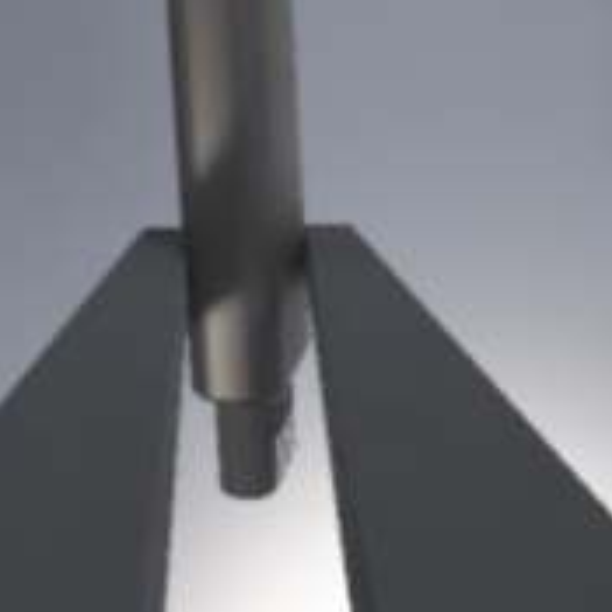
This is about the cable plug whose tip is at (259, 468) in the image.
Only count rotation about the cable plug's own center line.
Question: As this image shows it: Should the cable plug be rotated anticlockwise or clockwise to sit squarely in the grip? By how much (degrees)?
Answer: anticlockwise, 14°
